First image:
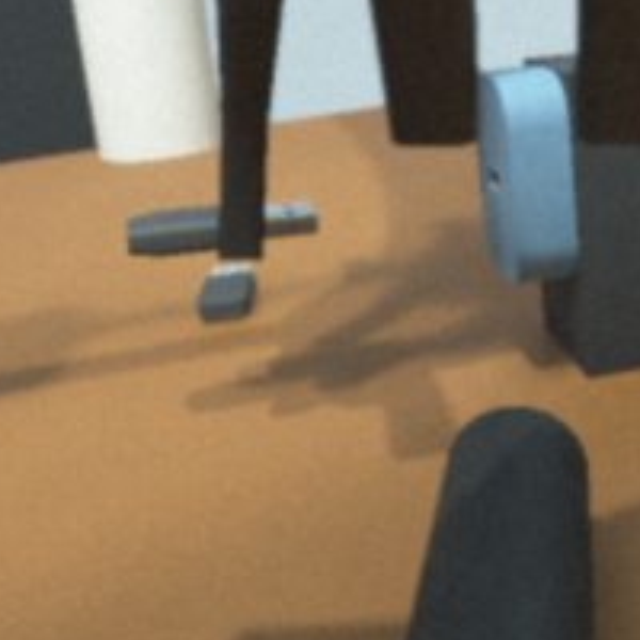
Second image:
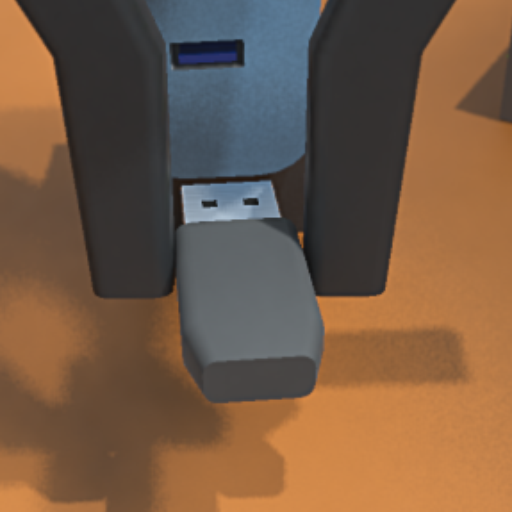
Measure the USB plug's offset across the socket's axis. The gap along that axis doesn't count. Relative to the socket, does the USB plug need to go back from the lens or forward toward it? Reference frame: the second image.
Forward toward the lens, 2 mm.
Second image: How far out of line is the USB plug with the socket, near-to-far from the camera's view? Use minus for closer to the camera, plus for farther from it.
+2 mm
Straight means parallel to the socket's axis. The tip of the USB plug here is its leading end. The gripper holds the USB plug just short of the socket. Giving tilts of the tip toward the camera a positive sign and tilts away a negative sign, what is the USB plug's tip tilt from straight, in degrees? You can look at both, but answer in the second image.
-3°
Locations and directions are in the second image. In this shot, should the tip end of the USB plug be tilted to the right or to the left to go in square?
It should be tilted to the right.
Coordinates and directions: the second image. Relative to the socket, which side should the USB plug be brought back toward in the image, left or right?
Left
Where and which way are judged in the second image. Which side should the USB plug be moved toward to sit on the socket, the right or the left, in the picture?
left
